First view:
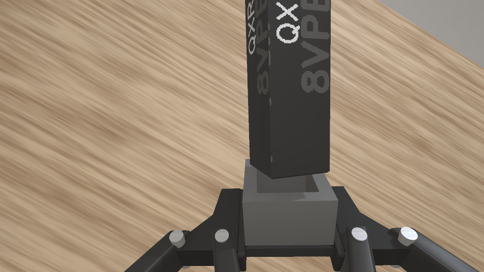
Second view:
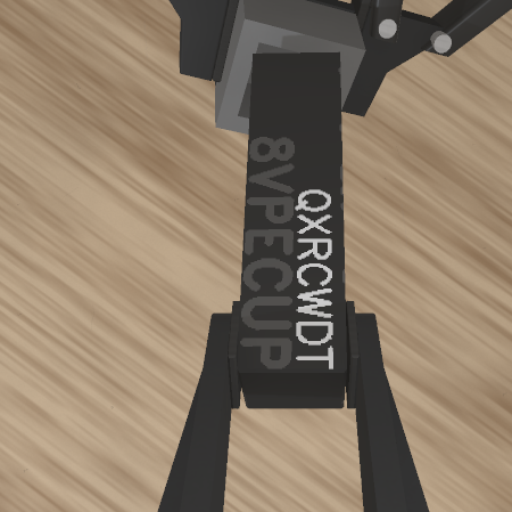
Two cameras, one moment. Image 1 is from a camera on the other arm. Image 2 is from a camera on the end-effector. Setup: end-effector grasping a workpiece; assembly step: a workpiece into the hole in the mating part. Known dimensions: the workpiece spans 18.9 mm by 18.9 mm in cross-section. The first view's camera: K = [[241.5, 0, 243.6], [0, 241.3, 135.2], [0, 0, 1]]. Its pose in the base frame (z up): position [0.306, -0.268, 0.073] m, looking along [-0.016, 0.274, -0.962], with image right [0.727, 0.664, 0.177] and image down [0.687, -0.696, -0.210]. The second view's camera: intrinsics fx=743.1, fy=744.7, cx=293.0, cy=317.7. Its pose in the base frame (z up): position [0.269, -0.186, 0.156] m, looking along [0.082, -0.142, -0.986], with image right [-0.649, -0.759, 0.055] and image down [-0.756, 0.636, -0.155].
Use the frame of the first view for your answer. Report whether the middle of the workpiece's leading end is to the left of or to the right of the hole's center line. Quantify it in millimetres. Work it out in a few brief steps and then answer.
Tip at [286, 168], hole at [284, 176]
Gap along the axis ≈ 6.4 mm
Pushed straight in, it lands at [286, 185]
Its miss has a component of 2.2 px to the right
Scale that way ≈ 2.93 px/mm
Offset = 2.2 / 2.93 = 0.8 mm
Answer: 0.8 mm right

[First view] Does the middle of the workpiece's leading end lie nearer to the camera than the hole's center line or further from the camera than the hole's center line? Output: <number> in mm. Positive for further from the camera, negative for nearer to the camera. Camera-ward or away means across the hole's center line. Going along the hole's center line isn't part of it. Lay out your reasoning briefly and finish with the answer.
The first view: tip at [286, 168], hole at [284, 176]
The second view: tip at [297, 83], hole at [288, 90]
Let g be the gap along the axis, d the offset away from the first view's camera, and s the offset to the right in the first view
s ≈ 0.7 mm
In the first view it looks 2.4 mm out along the axis: 0.86 g + 0.52 d = 2.4
In the second view it looks 2.4 mm across the axis (right is positive): -0.51 d - 0.86 s = 2.4
Solving: g = 6.3 mm, d = -5.9 mm
Answer: -5.9

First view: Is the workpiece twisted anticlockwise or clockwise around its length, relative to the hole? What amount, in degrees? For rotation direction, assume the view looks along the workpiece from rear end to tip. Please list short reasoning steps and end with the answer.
Across its tip, its midline runs from [260, 171] to [310, 166]
Matched to the hole, that would run from [259, 169] to [314, 168]
So it's rolled about 20° anticlockwise
Answer: 20° anticlockwise

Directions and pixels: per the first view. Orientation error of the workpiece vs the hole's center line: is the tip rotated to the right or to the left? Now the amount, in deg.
1° right

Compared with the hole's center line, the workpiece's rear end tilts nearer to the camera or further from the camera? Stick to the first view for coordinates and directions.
Further

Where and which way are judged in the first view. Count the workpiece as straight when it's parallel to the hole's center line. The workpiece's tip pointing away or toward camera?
toward

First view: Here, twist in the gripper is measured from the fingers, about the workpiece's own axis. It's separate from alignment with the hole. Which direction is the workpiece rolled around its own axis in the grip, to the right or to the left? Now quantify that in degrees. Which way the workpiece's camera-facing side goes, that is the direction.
2° right

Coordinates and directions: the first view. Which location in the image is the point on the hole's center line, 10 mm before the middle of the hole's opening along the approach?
[284, 151]

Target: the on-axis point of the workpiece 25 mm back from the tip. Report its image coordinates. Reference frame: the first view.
[285, 91]

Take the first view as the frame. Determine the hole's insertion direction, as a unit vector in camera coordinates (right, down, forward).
[0.05, 0.93, 0.37]

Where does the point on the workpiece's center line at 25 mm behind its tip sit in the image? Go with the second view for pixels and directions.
[296, 171]

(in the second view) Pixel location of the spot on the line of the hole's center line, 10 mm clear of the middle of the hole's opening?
[291, 113]

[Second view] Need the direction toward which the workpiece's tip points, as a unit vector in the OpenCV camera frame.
[0.01, -0.89, 0.45]

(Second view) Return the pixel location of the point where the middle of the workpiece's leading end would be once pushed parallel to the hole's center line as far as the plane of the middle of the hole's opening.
[295, 68]

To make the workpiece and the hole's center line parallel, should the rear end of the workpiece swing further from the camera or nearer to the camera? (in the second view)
Nearer

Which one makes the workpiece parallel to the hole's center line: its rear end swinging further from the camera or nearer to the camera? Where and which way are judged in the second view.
Nearer

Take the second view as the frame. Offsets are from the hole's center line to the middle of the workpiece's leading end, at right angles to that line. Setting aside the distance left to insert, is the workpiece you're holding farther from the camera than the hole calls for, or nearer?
Nearer
